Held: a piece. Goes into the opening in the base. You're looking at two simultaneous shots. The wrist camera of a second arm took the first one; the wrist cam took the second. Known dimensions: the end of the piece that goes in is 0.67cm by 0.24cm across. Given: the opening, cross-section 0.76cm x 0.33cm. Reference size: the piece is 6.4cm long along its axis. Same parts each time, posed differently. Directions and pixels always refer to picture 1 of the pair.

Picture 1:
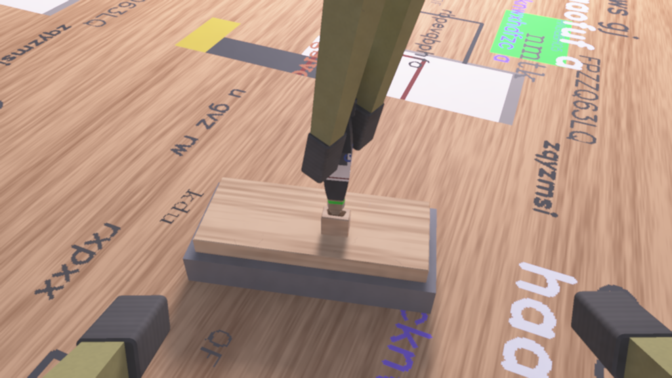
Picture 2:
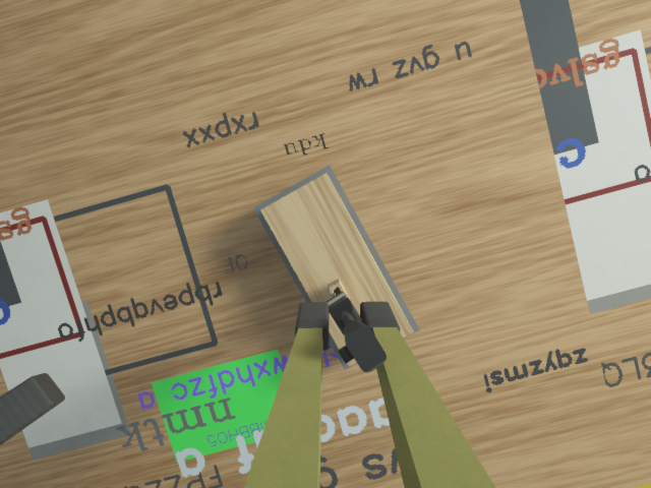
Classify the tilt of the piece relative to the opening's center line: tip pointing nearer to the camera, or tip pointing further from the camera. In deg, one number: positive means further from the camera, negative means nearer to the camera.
-6

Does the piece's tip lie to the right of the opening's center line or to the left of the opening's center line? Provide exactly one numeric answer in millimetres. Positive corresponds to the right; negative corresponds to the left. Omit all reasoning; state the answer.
0

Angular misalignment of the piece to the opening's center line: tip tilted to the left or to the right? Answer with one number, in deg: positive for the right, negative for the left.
0

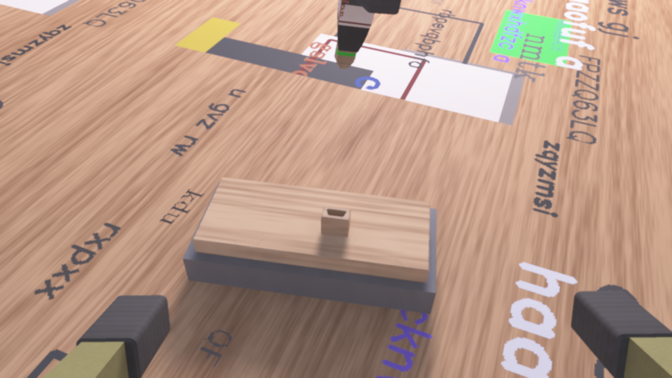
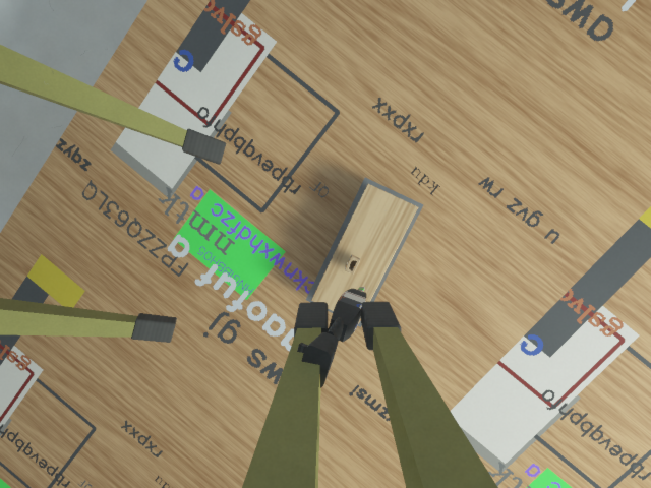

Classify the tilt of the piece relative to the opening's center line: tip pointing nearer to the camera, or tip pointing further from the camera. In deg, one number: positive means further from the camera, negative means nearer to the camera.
11

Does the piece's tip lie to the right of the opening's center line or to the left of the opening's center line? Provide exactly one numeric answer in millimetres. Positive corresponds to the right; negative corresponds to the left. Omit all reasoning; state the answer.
0

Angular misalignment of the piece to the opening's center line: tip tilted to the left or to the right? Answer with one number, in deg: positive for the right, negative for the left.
-8

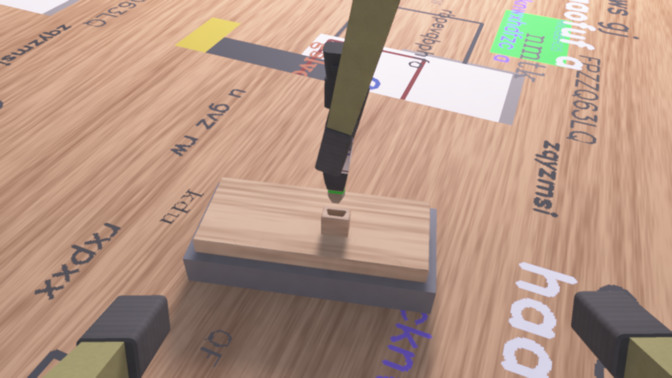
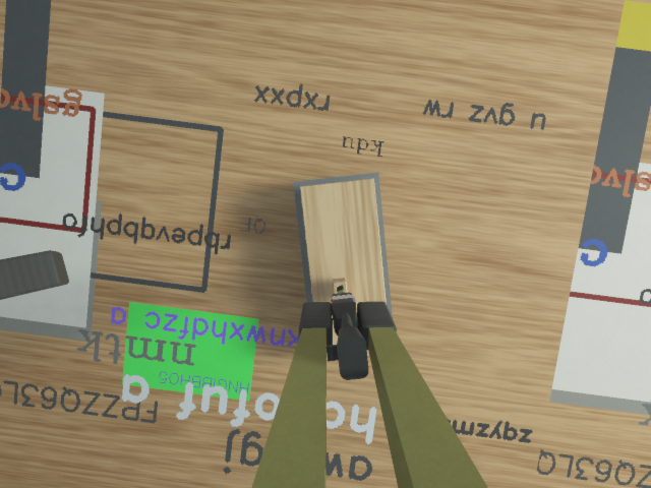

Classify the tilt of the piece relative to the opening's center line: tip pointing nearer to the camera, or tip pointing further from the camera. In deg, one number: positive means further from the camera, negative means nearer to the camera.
0

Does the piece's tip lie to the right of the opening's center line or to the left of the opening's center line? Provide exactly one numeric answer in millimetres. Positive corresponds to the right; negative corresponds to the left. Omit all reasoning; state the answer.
0

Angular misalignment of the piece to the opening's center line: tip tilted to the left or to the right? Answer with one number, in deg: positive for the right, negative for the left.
0

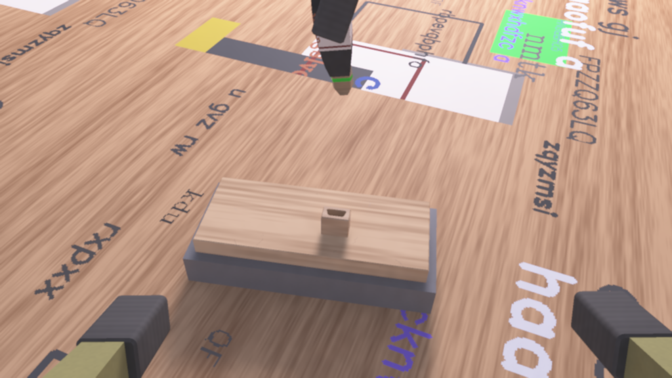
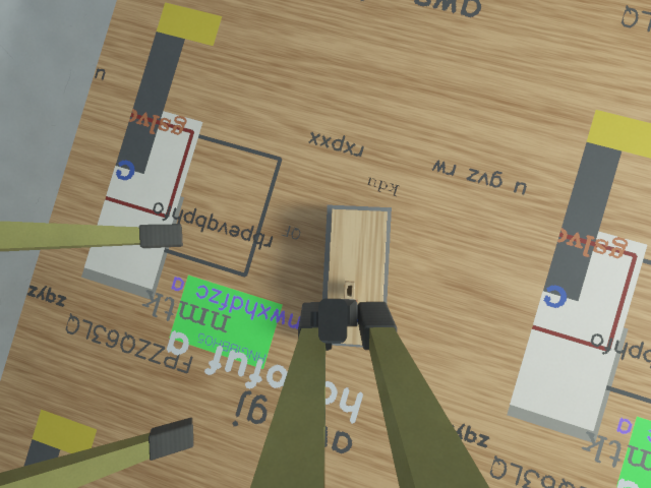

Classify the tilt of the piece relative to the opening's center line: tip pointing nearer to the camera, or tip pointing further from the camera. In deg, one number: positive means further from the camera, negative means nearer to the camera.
5

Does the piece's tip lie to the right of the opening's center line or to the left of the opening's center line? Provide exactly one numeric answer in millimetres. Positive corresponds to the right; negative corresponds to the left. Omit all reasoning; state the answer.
1

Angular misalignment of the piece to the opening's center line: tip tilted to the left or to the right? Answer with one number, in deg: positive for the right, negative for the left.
9

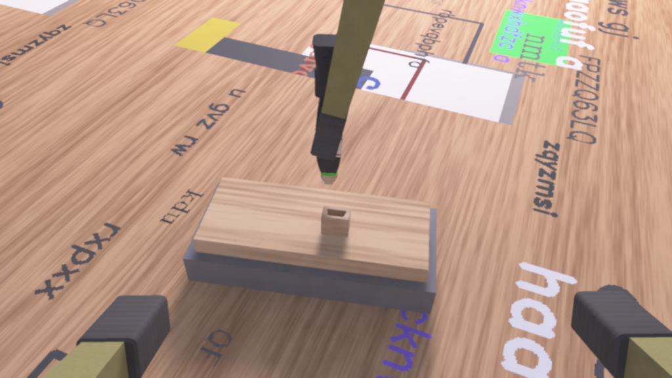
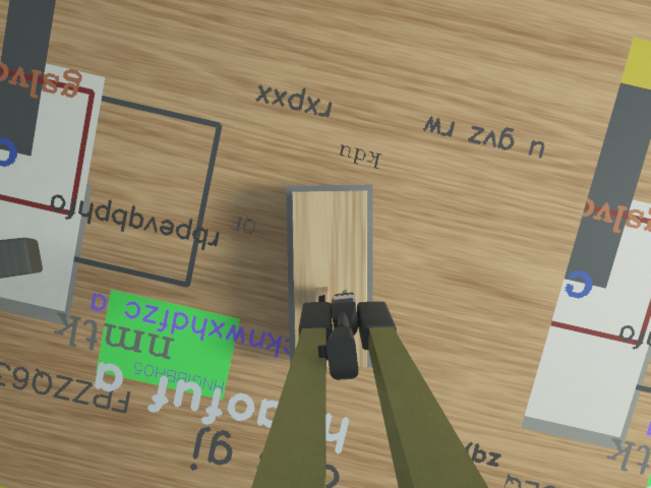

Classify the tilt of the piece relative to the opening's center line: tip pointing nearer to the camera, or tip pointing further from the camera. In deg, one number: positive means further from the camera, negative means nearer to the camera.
4

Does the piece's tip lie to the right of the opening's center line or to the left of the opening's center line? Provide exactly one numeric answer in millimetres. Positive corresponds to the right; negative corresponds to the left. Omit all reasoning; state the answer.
-3

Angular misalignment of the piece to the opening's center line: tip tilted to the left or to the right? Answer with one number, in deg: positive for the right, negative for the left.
1
